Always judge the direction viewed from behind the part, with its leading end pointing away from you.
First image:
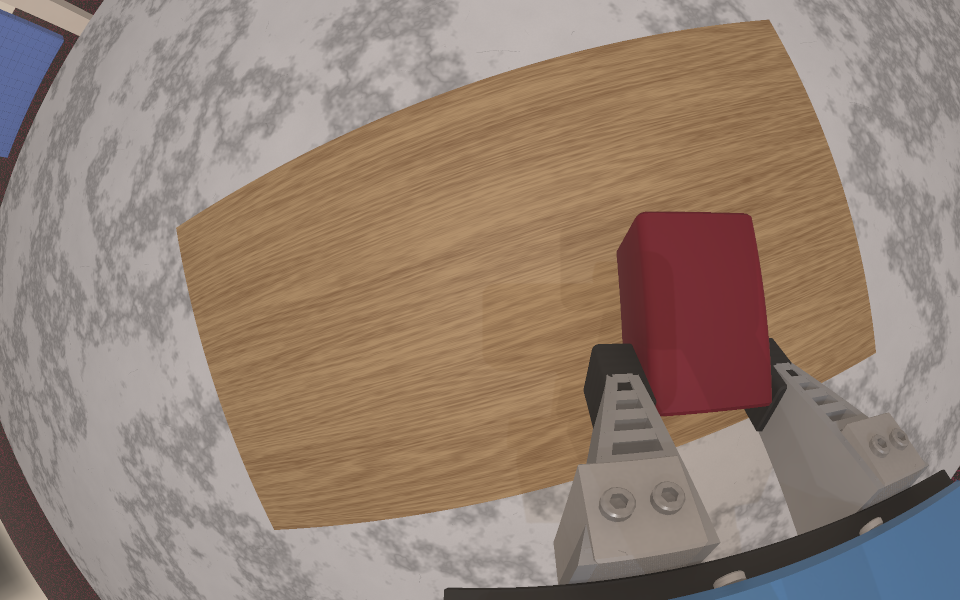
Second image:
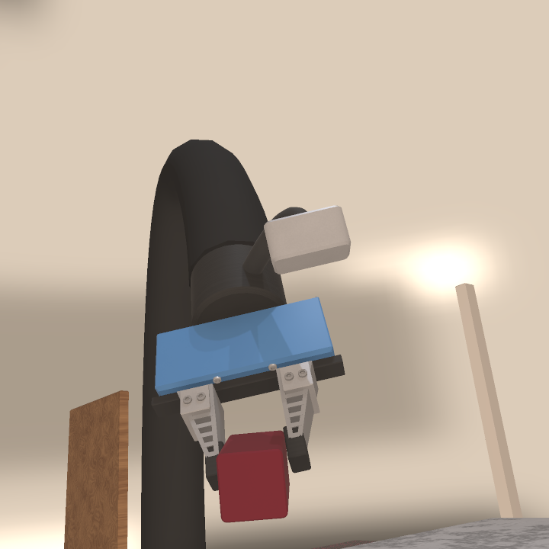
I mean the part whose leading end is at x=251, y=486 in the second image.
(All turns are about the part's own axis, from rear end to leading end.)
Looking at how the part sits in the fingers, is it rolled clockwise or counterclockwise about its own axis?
Counterclockwise
